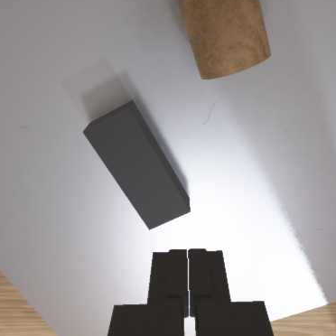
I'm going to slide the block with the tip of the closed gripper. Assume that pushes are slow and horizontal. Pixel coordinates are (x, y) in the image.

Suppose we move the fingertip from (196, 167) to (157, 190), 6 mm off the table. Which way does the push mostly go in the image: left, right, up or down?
left

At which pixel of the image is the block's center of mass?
(141, 168)

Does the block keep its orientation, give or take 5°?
No
